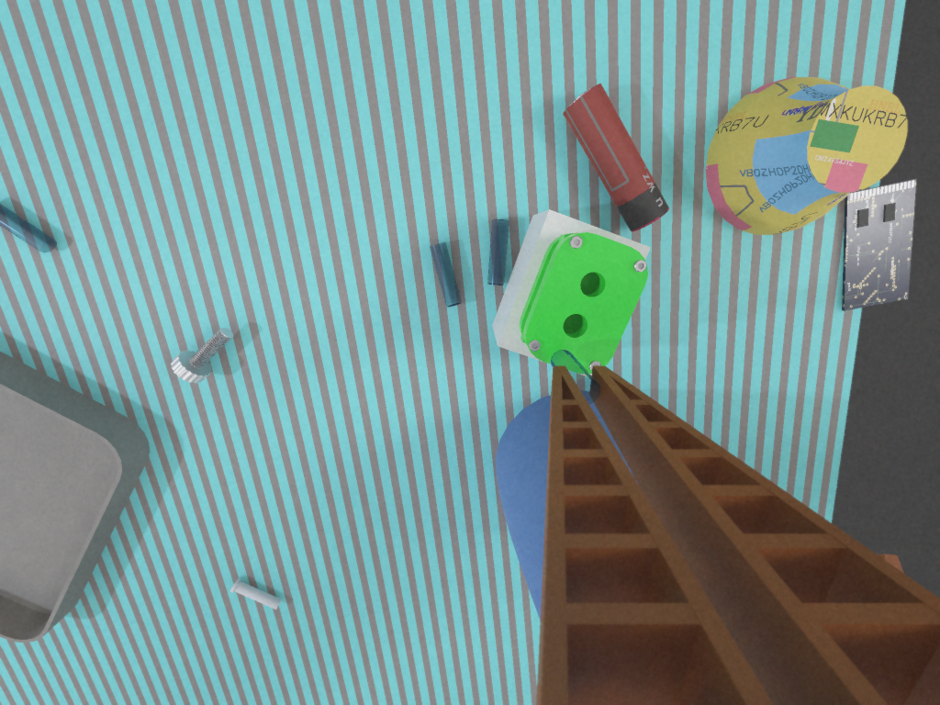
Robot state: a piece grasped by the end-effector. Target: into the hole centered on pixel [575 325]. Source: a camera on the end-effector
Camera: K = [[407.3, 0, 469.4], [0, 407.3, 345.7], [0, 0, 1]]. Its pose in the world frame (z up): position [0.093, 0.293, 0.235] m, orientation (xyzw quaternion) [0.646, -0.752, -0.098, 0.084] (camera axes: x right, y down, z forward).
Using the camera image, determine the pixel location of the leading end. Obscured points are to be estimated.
[561, 360]

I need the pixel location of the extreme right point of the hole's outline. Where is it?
[587, 325]

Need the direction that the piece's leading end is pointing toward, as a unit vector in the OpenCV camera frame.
[0.00, -0.26, 0.97]

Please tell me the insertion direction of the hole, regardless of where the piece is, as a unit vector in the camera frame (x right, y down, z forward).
[0.00, -0.26, 0.97]

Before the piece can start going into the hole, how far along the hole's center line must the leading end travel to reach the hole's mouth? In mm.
7.8 mm

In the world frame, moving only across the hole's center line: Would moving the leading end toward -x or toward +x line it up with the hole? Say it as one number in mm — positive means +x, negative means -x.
11.3

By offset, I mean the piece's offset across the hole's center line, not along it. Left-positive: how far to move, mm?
-6.5 mm

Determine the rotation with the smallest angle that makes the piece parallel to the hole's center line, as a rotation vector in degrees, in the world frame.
[0, 0, 0]

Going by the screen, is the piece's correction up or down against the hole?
The correction is up on the screen.

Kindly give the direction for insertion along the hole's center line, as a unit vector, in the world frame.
[0.00, 0.00, -1.00]
